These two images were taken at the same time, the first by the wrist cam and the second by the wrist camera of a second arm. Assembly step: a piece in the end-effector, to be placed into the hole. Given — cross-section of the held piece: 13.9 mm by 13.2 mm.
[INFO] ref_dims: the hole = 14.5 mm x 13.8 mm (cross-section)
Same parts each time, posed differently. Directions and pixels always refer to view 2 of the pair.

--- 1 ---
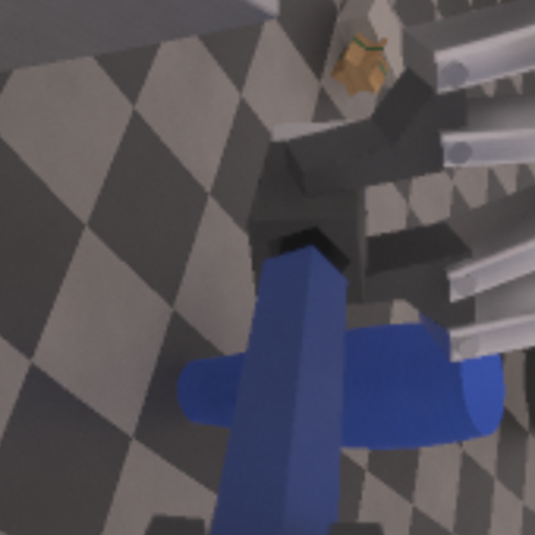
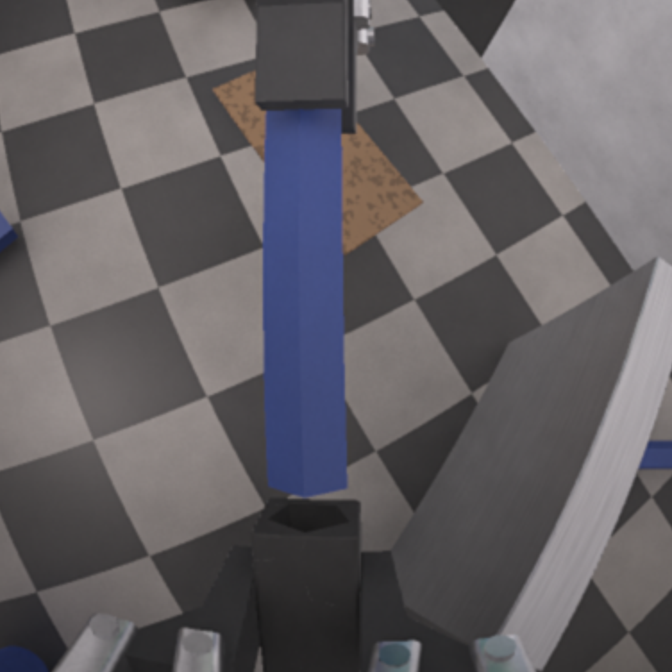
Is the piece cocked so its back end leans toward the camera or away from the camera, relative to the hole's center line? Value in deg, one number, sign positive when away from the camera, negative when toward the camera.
-1
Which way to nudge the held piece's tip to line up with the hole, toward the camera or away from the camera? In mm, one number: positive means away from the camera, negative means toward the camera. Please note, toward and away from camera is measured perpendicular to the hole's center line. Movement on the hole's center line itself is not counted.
-0.2
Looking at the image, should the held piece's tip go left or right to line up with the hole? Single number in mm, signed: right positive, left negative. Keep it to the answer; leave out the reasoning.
-0.1
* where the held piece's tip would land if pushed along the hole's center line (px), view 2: (310, 515)

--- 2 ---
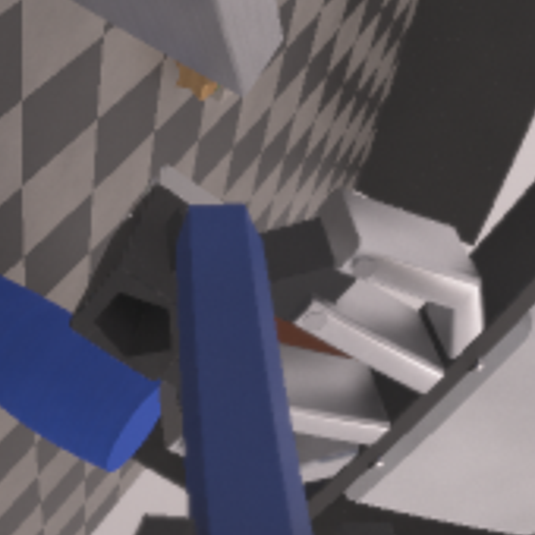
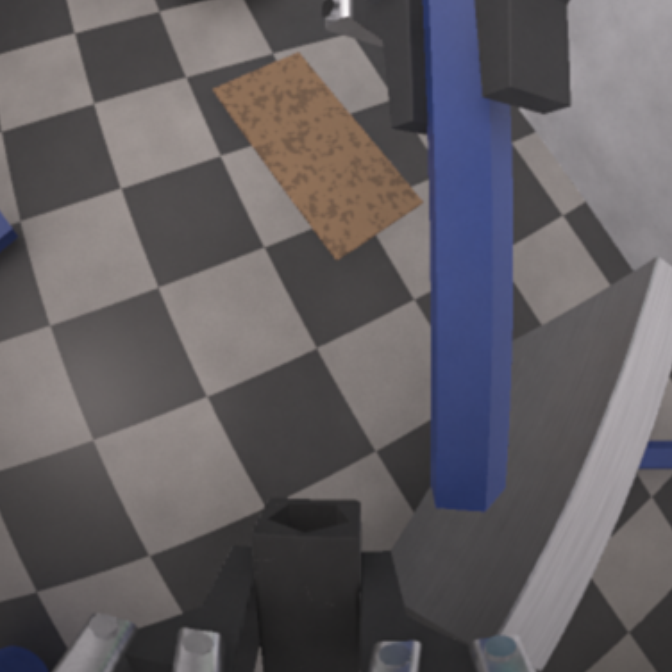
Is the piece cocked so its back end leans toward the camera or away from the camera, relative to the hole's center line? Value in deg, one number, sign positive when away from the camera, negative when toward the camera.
-13
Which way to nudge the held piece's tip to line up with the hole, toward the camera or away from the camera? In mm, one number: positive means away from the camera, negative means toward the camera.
-1.1
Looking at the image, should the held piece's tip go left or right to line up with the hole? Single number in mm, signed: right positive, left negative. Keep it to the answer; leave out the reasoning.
-28.0
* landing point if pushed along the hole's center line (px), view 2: (465, 511)

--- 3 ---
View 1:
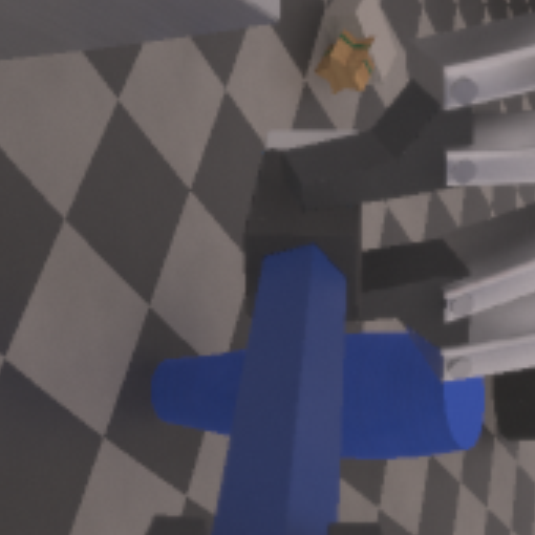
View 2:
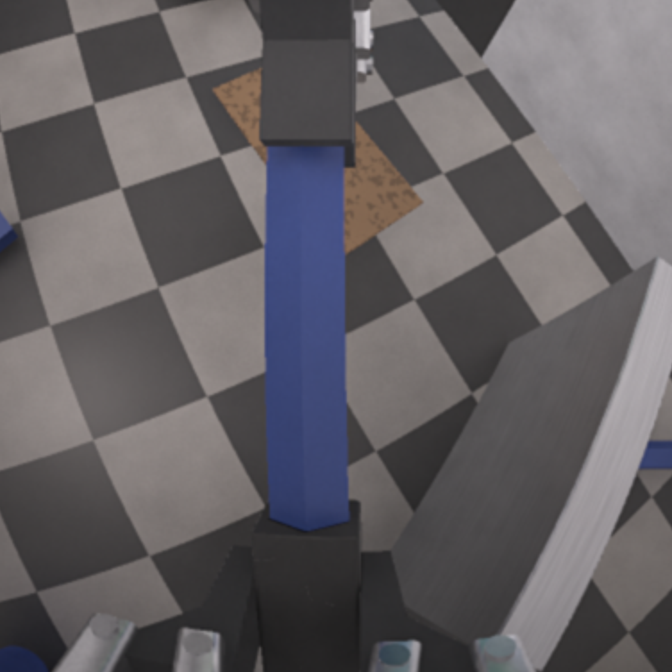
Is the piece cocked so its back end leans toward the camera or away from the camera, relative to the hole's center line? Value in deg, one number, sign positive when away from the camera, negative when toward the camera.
0
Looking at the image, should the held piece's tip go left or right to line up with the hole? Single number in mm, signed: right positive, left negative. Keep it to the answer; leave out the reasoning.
-0.2
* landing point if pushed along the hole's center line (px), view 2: (310, 516)
